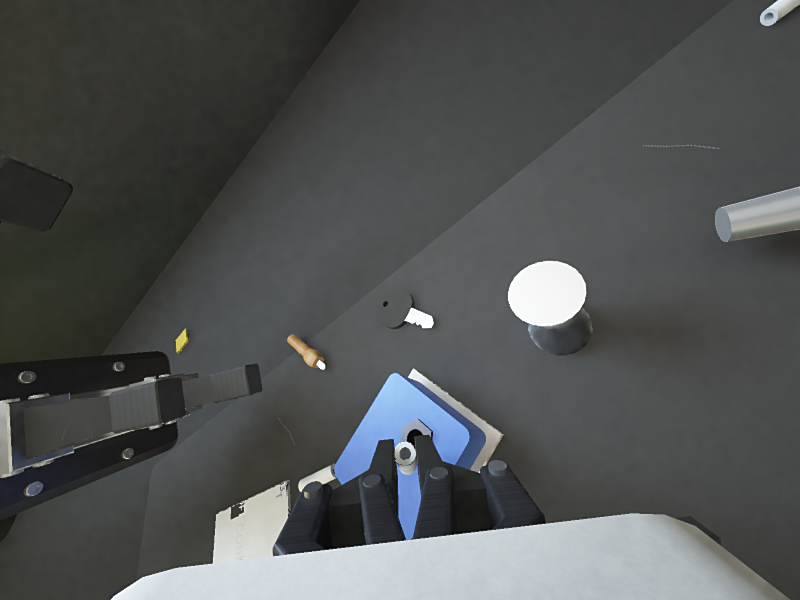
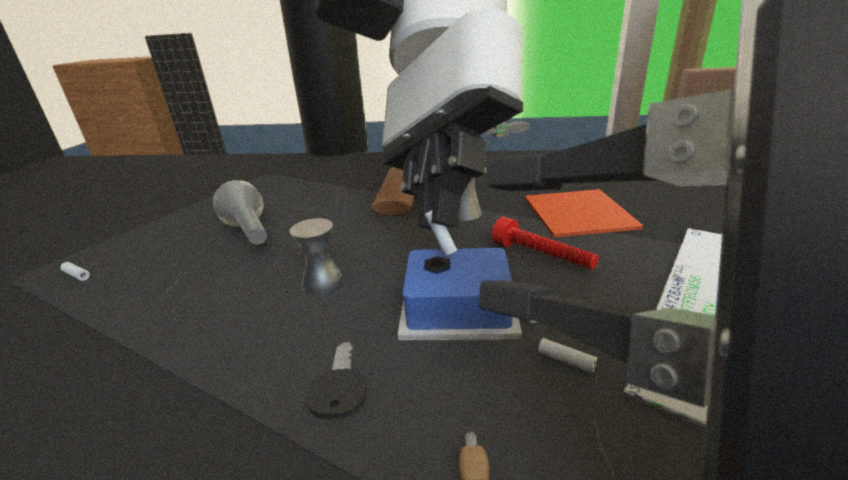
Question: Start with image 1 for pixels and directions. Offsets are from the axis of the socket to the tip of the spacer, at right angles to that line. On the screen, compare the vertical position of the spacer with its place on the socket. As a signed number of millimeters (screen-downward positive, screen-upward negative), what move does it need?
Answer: -8.8 mm

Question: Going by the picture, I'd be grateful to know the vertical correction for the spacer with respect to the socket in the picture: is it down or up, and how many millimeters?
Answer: Up, 8.8 mm

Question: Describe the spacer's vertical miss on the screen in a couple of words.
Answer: Too far down

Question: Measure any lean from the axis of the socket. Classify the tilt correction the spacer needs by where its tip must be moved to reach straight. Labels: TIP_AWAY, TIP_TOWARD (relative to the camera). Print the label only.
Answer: TIP_TOWARD

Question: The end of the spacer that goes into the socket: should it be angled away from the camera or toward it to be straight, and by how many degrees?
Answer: Toward the camera, 28.8°

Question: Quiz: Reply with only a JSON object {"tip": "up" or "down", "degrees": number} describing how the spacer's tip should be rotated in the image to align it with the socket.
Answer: {"tip": "up", "degrees": 9.0}

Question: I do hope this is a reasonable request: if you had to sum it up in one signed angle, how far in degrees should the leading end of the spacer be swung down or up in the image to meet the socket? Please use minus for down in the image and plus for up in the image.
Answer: +9.0°

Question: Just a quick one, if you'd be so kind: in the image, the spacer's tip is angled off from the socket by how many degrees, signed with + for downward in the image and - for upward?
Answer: +9.0°
